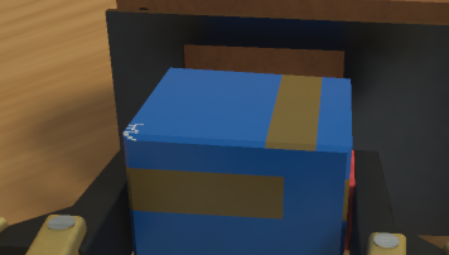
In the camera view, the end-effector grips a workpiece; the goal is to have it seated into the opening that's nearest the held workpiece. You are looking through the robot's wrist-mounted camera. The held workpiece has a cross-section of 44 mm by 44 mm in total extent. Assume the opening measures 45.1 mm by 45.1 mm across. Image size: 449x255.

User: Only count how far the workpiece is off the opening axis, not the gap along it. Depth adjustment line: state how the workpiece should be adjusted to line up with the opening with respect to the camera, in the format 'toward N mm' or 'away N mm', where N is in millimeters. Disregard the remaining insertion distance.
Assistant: away 1.9 mm

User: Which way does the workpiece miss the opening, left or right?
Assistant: right

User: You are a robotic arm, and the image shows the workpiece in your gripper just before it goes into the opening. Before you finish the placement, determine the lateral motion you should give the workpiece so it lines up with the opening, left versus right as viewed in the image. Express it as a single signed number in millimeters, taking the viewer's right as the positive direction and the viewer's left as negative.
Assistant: -0.8 mm
